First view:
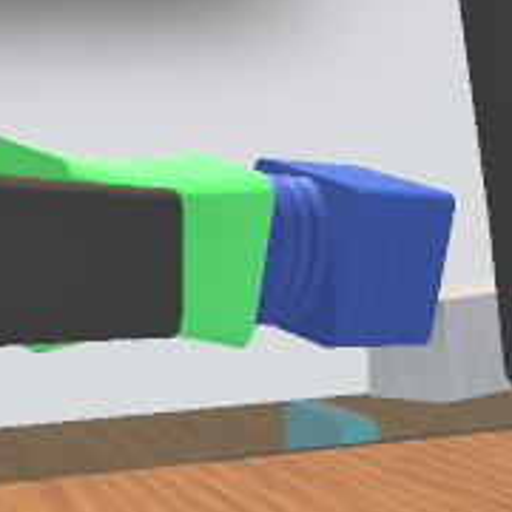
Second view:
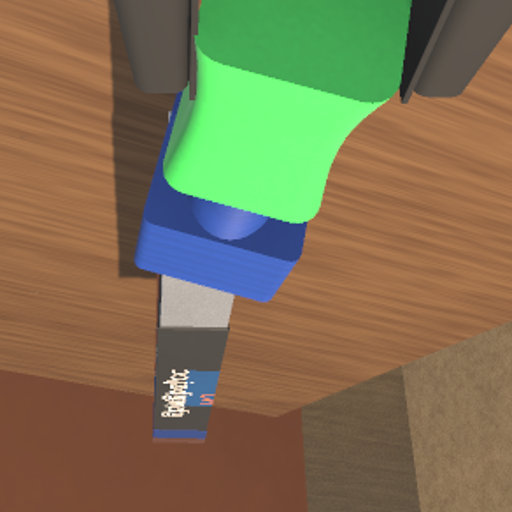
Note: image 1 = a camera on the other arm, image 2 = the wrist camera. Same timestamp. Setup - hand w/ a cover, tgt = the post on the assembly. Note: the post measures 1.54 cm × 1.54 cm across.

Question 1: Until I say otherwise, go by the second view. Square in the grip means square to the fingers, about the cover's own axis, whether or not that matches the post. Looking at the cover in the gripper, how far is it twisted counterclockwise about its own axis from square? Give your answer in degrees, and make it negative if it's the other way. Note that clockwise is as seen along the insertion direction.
-13

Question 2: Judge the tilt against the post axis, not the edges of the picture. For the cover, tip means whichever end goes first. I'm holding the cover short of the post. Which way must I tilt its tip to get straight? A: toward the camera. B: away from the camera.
A

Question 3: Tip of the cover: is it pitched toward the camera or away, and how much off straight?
Away, 4°

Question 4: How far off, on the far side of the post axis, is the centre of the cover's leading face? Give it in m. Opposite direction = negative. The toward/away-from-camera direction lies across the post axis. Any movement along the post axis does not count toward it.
-0.0143

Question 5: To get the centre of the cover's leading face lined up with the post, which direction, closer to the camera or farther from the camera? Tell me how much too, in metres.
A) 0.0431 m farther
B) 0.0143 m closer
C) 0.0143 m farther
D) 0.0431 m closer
C

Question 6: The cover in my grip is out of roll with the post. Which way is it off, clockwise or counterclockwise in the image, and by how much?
Clockwise, by 13°.

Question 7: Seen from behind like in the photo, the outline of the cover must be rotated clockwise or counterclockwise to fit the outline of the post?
counterclockwise
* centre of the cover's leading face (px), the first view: (391, 254)
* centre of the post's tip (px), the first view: (405, 349)
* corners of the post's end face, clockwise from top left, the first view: (365, 296), (443, 299), (446, 403), (369, 396)
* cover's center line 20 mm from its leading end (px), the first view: (289, 251)
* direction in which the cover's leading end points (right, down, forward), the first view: [0.70, -0.04, 0.71]
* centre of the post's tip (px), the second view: (212, 149)
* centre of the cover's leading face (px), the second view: (216, 220)
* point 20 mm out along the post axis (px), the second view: (220, 82)
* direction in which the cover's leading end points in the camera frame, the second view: [-0.11, 0.49, 0.86]
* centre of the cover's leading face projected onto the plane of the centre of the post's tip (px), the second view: (215, 225)
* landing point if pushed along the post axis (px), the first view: (399, 253)
